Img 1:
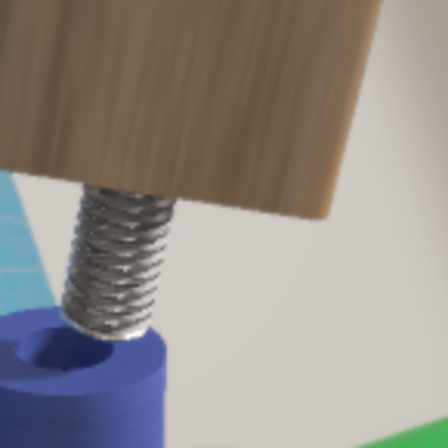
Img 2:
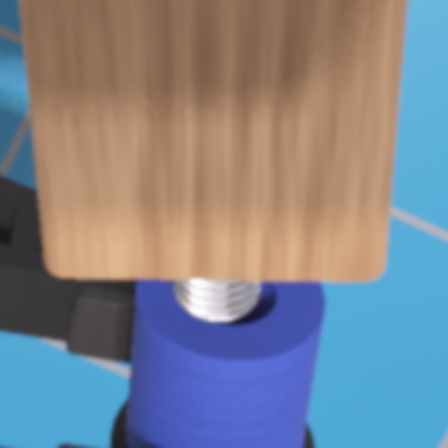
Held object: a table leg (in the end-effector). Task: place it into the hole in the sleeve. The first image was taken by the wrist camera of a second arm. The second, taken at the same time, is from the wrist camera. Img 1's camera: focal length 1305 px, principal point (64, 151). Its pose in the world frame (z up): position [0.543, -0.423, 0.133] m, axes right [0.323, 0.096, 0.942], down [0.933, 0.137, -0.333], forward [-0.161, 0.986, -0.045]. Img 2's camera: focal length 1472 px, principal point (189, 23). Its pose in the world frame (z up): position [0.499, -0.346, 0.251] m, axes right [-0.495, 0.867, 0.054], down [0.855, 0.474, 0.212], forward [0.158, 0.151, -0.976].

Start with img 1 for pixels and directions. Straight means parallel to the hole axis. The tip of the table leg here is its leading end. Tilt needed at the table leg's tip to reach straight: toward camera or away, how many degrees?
Toward, 5°
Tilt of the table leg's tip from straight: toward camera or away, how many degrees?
Away, 5°
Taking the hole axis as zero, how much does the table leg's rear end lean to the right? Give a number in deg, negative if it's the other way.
10
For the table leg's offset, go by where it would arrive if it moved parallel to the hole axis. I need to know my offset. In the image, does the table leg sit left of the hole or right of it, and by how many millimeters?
Right of it, 3.3 mm
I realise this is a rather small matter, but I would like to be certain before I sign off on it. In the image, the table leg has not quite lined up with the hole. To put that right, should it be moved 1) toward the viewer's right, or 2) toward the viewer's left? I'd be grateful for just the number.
2
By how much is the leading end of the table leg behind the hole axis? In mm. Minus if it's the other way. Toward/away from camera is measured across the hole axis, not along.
-1.5
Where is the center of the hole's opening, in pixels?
(64, 347)
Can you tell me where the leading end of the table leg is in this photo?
(103, 319)
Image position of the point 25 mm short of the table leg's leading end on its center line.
(161, 39)
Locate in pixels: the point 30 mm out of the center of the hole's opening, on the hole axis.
(64, 4)
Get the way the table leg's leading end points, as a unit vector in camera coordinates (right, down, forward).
[-0.17, 0.91, 0.37]
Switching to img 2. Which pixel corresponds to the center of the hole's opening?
(231, 293)
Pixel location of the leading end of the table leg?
(217, 288)
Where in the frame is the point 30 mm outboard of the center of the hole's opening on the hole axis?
(263, 21)
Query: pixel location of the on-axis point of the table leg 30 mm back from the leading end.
(216, 42)
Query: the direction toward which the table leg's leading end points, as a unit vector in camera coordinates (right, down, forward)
[0.02, 0.75, 0.66]
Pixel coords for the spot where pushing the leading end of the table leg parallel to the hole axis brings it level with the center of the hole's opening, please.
(214, 316)
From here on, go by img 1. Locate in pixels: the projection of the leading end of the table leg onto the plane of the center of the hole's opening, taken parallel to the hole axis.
(103, 355)
